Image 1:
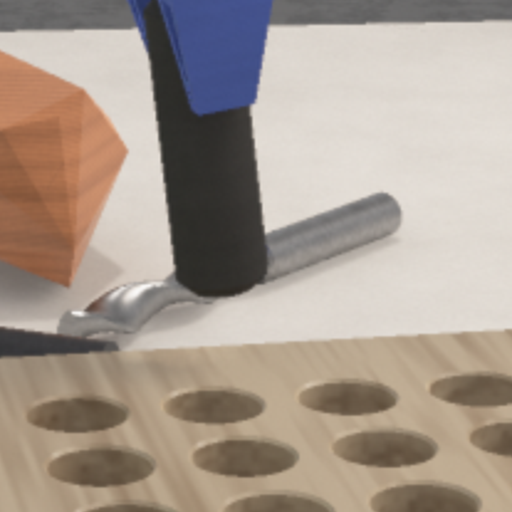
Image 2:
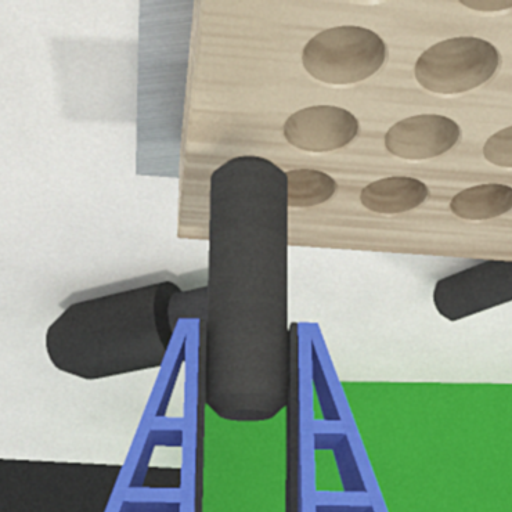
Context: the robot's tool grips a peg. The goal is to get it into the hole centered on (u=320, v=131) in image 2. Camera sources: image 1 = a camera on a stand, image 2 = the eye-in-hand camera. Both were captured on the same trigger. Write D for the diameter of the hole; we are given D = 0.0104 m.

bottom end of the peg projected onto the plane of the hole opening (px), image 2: (249, 110)
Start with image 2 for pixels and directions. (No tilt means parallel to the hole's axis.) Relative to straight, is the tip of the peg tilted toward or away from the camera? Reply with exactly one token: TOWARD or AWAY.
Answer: TOWARD
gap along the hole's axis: 9.2 mm
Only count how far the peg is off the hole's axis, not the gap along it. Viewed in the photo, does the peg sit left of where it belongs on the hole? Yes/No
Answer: Yes
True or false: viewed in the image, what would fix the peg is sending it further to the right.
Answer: True
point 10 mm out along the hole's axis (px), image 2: (322, 193)
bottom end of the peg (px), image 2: (249, 168)
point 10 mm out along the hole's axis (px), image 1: (214, 312)
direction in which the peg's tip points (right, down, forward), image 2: [0.01, -0.97, 0.23]
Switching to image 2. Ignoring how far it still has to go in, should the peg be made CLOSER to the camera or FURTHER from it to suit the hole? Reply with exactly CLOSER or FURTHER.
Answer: FURTHER
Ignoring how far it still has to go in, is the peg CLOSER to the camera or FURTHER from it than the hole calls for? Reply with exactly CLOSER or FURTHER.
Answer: CLOSER
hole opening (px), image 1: (213, 404)
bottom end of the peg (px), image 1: (223, 286)
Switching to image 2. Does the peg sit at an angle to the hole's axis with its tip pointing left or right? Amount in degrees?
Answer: 1° right
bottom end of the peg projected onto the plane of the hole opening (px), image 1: (222, 369)
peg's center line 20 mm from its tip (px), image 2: (247, 314)
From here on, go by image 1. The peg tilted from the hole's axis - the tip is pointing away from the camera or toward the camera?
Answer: away
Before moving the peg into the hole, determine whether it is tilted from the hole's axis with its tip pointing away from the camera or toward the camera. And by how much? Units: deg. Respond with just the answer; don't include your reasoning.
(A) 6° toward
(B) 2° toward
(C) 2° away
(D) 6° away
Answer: C
